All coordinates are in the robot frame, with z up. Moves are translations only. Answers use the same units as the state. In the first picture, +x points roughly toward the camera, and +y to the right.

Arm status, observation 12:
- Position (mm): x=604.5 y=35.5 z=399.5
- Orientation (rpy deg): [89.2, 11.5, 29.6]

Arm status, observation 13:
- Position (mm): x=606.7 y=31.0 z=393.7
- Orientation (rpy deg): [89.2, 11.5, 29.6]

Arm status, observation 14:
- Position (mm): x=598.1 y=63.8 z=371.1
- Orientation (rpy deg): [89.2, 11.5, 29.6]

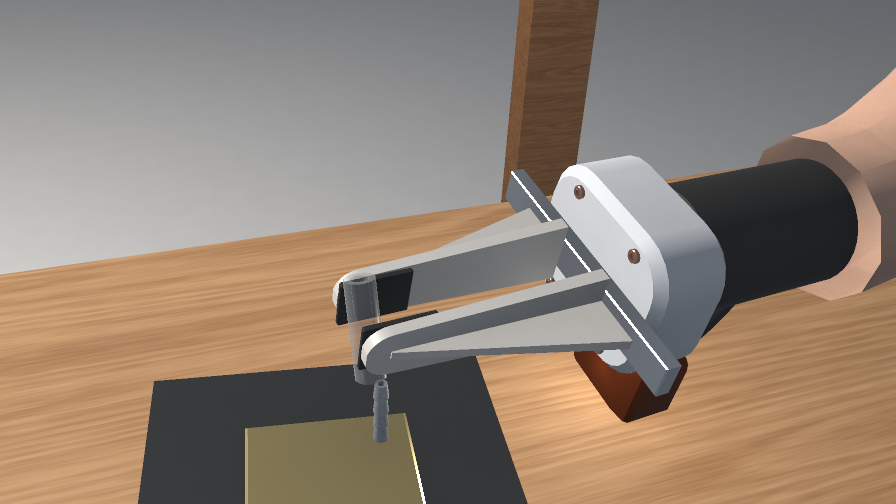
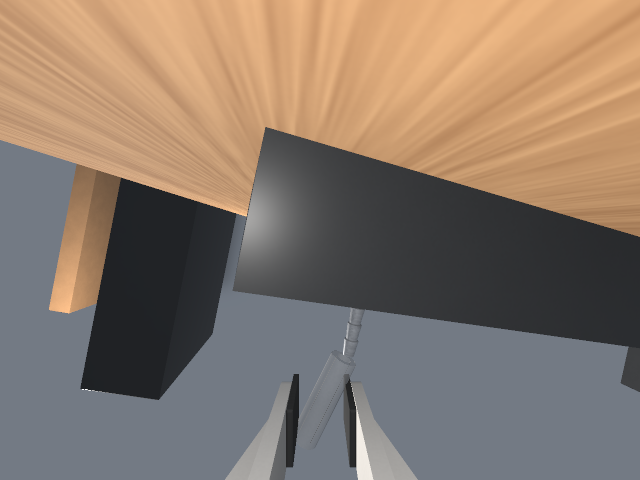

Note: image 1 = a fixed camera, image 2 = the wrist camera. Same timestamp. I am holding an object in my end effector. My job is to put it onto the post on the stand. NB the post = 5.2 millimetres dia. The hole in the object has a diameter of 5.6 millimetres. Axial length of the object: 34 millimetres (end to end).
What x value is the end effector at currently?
598.1 mm
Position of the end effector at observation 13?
x=606.7 y=31.0 z=393.7
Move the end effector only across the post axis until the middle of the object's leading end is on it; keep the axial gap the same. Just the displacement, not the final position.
x=-0.9 y=3.2 z=0.0
